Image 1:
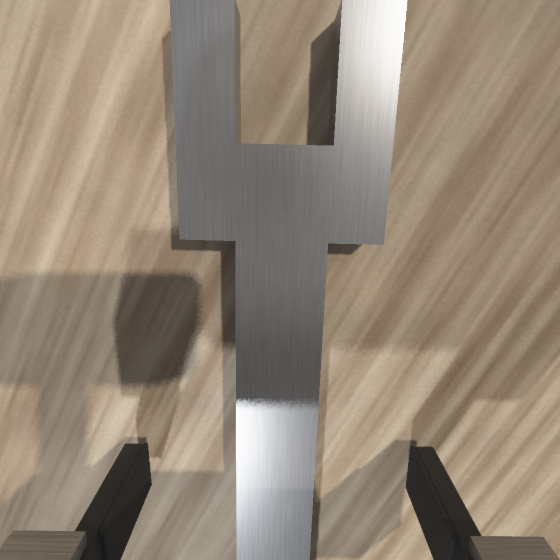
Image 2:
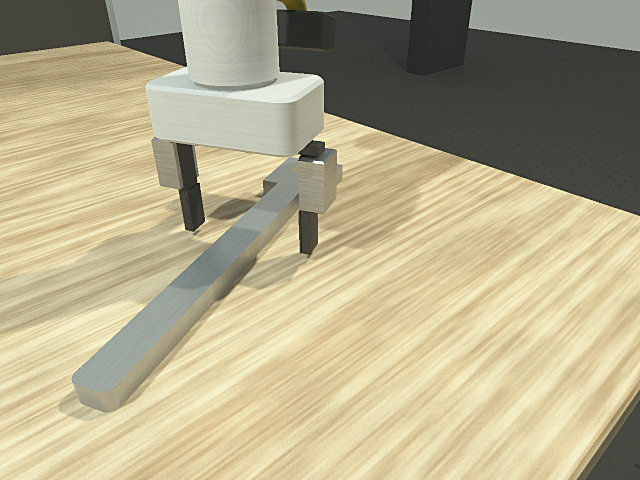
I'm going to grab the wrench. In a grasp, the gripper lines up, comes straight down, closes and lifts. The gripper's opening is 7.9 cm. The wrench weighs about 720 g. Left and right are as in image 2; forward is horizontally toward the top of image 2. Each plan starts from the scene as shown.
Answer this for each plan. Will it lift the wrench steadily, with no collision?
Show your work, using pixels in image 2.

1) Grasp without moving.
Open fingertips: (199, 226) and (304, 247)
Their height above the table: 0.6 cm
Way in: clear.
The fingers overlap it by 0.7 cm from their tips.
Width at the pads: 2.2 cm
Once gripped, the pads press on it head-on.
Weight: about 720 g
Center of mass: (248, 236), 0.1 cm horizontally from the middle of where it's gripped
The pads can hold that.
Answer: Yes

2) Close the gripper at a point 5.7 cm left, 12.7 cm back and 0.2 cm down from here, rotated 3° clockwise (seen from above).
Open fingertips: (34, 358) and (165, 410)
Their height above the table: 0.5 cm
Way in: clear.
The fingers overlap it by 0.9 cm from their tips.
Width at the pads: 2.2 cm
Once gripped, the pads press on it head-on.
Weight: about 720 g
Center of mass: (248, 236), 13.9 cm horizontally from the middle of where it's gripped
That's more twist than the pads can resist.
Answer: No

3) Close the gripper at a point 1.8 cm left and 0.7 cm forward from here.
Open fingertips: (176, 222) and (277, 242)
Their height above the table: 0.6 cm
Way in: clear.
The fingers overlap it by 0.7 cm from their tips.
Width at the pads: 2.2 cm
Once gripped, the pads press on it head-on.
Weight: about 720 g
Center of mass: (248, 236), 0.1 cm horizontally from the middle of where it's gripped
The pads can hold that.
Answer: Yes

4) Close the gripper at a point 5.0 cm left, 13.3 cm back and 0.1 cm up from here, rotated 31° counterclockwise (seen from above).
Open fingertips: (10, 401) and (193, 376)
Their height above the table: 0.7 cm
Way in: clear.
The fingers overlap it by 0.6 cm from their tips.
Width at the pads: 2.7 cm
Once gripped, the pads press on it about 15° from head-on.
Weight: about 720 g
Center of mass: (248, 236), 14.2 cm horizontally from the middle of where it's gripped
That's more twist than the pads can resist.
Answer: No

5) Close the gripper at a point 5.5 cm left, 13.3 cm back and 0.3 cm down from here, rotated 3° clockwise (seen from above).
Open fingertips: (32, 370) and (165, 423)
Their height above the table: 0.3 cm
Way in: clear.
The fingers overlap it by 1.0 cm from their tips.
Width at the pads: 2.2 cm
Once gripped, the pads press on it head-on.
Weight: about 720 g
Center of mass: (248, 236), 14.4 cm horizontally from the middle of where it's gripped
That's more twist than the pads can resist.
Answer: No

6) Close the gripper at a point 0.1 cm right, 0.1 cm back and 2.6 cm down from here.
Open fingertips: (205, 258) and (305, 280)
Their height above the table: -2.0 cm
Way in: a finger hits the table at (310, 251).
Answer: No

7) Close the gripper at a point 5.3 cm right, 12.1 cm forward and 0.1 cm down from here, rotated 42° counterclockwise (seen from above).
Open fingertips: (283, 172) and (366, 159)
Their height above the table: 0.6 cm
Way in: a finger hits the wrench at (285, 168).
Answer: No

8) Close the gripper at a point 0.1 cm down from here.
Open fingertips: (199, 227) and (303, 248)
Their height above the table: 0.6 cm
Way in: clear.
The fingers overlap it by 0.8 cm from their tips.
Width at the pads: 2.2 cm
Once gripped, the pads press on it head-on.
Weight: about 720 g
Center of mass: (248, 236), 0.1 cm horizontally from the middle of where it's gripped
The pads can hold that.
Answer: Yes
